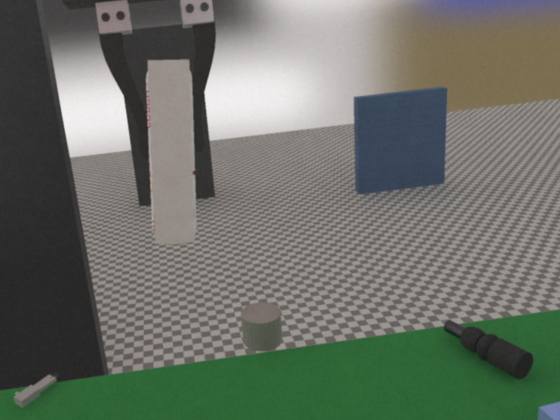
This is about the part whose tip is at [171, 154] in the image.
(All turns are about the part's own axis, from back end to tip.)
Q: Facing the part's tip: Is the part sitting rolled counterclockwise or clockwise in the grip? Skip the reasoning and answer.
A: Clockwise

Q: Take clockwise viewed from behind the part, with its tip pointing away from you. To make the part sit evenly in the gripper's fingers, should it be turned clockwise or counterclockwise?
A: Clockwise

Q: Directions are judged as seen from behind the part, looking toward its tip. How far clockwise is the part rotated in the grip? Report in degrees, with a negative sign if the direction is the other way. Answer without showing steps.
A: -5
